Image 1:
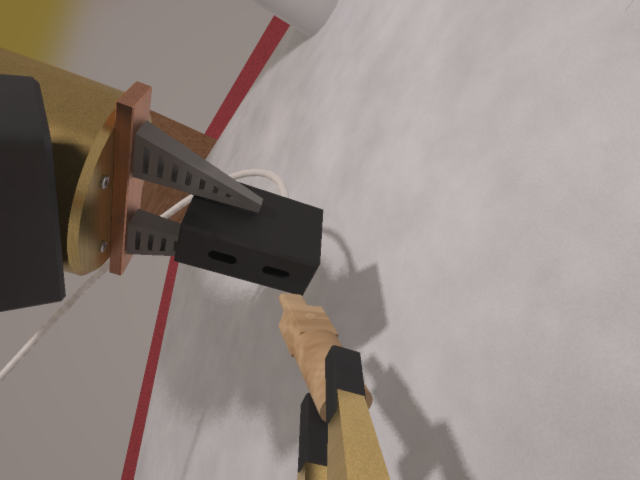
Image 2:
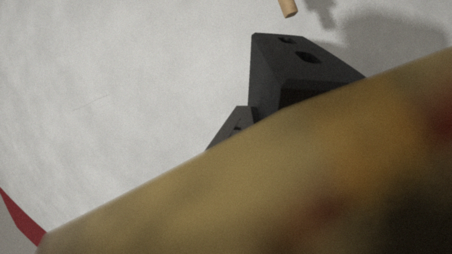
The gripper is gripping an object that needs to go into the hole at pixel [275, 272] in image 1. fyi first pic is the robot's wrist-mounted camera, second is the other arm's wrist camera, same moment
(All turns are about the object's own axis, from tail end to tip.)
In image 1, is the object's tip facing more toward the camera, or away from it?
Away

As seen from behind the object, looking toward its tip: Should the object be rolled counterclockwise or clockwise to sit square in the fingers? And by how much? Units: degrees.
Counterclockwise, 1.2°
